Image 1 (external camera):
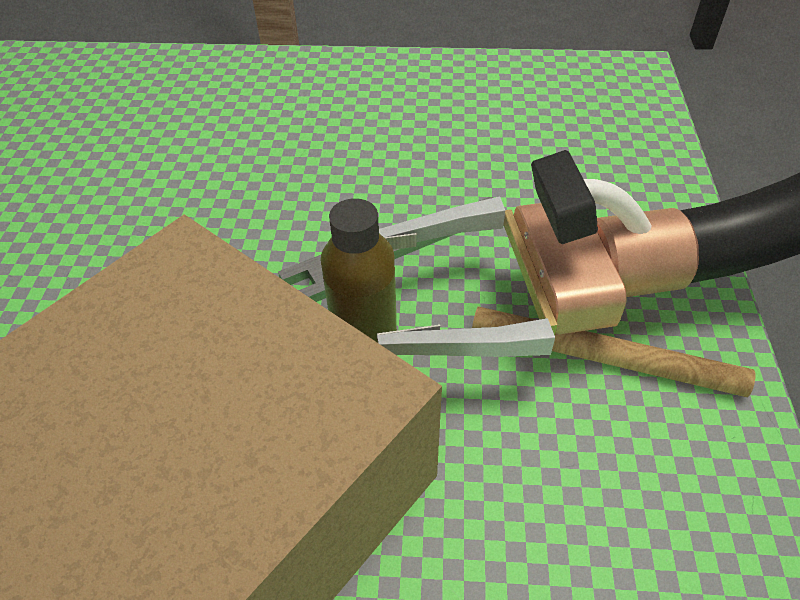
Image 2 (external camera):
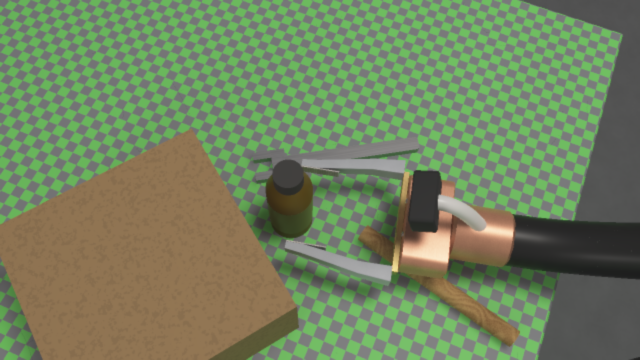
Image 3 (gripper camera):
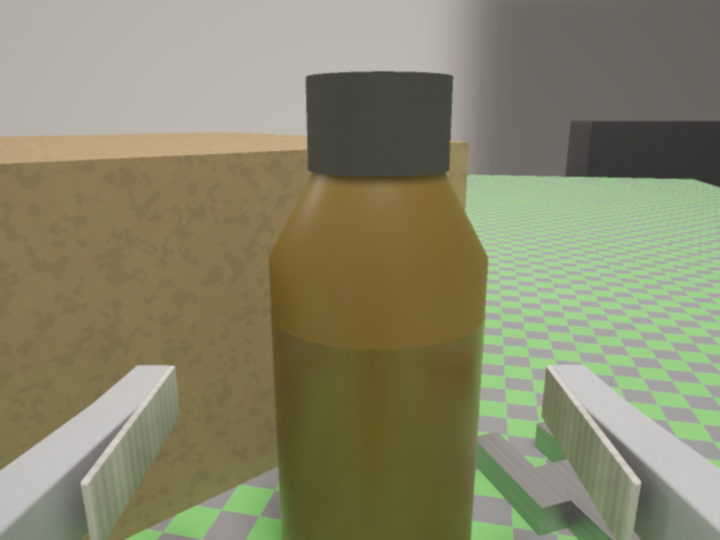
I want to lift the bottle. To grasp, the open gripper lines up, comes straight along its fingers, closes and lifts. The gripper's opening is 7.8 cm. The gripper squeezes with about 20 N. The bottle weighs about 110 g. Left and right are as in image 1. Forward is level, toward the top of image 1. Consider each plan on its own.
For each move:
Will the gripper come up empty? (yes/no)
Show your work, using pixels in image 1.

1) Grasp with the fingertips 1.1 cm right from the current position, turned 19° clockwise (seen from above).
Open fingertips: (373, 340) and (394, 248)
Their height above the table: 5.2 cm
Way in: clear.
The fingers overlap it by 0.6 cm from their tips.
They meet a corner or a slope.
That's too steep for friction to hold.
Answer: yes

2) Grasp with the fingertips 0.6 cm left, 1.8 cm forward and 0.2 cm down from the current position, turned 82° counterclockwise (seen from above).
Open fingertips: (301, 275) and (419, 271)
Their height above the table: 5.0 cm
Way in: clear.
The fingers overlap it by 0.8 cm from their tips.
They meet a corner or a slope.
That's too steep for friction to hold.
Answer: yes

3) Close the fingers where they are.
Open fingertips: (360, 248) and (377, 339)
Their height above the table: 5.2 cm
Way in: clear.
The fingers overlap it by 1.8 cm from their tips.
Width at the pads: 4.3 cm
Once gripped, the pads press on it about 15° from head-on.
Weight: about 110 g
Center of mass: (360, 289)
The pads can hold that.
Answer: no

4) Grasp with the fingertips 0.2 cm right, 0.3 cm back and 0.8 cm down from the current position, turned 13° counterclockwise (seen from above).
Open fingertips: (350, 262) and (394, 347)
Their height above the table: 4.4 cm
Way in: clear.
The fingers overlap it by 1.8 cm from their tips.
Width at the pads: 4.2 cm
Once gripped, the pads press on it about 15° from head-on.
Weight: about 110 g
Center of mass: (360, 289)
The pads can hold that.
Answer: no

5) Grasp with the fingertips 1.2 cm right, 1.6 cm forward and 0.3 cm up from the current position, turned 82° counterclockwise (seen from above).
Open fingertips: (328, 271) and (448, 267)
Their height above the table: 5.5 cm
Way in: clear.
The fingers overlap it by 1.0 cm from their tips.
They meet a corner or a slope.
That's too steep for friction to hold.
Answer: yes
